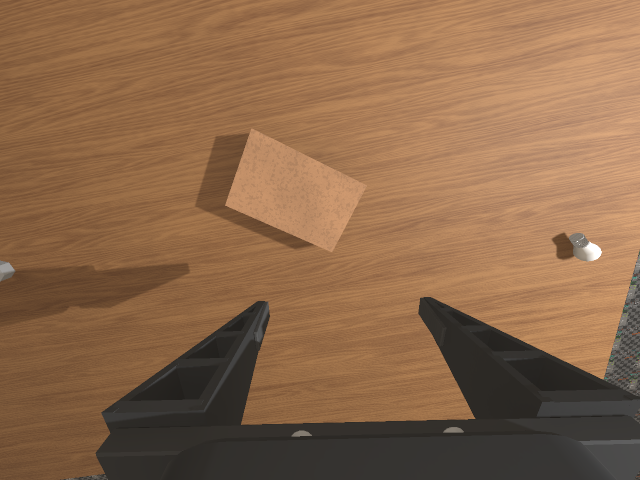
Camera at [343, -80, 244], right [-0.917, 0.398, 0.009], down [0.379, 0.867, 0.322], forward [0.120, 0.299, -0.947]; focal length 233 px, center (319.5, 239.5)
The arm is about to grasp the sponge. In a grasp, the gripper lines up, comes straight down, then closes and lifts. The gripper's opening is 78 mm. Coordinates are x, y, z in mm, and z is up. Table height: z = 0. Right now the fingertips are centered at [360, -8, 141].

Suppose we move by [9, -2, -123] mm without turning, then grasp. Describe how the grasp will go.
It slips out as the fingers close.

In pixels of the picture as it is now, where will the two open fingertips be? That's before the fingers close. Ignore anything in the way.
[284, 237] and [360, 236]

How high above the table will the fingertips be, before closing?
18 mm

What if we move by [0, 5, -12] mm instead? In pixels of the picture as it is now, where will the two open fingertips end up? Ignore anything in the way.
[277, 303] and [412, 299]

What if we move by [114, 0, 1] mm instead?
[91, 378] and [227, 375]
